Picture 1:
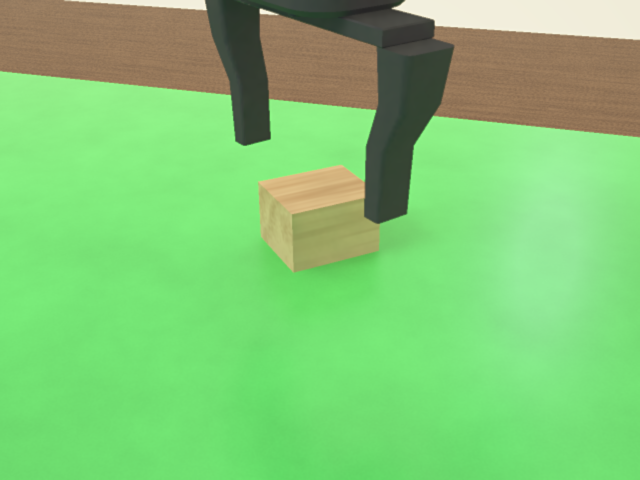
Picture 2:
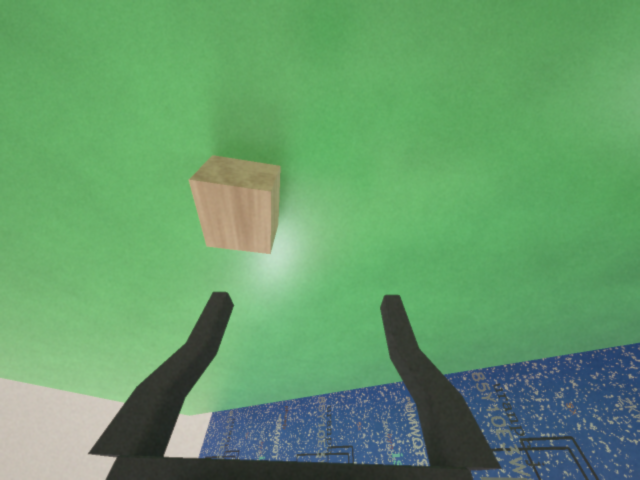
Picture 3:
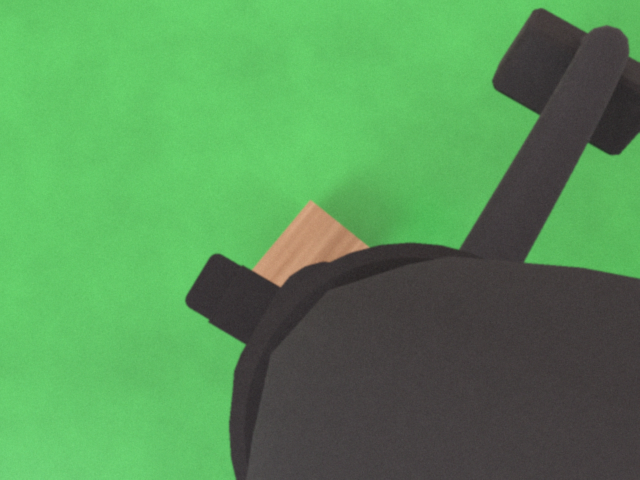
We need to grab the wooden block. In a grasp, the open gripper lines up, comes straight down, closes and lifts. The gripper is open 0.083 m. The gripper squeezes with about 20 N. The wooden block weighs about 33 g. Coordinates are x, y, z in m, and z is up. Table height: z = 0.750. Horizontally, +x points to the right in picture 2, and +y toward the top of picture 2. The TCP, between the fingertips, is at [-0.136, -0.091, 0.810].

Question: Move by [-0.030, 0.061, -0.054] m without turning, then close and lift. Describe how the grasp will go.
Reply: A finger catches its edge, and pushes it aside.

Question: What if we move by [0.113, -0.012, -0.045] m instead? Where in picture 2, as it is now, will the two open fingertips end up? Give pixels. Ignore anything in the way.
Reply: [408, 258] and [523, 259]

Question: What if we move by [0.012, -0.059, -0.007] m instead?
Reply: [270, 335] and [380, 338]
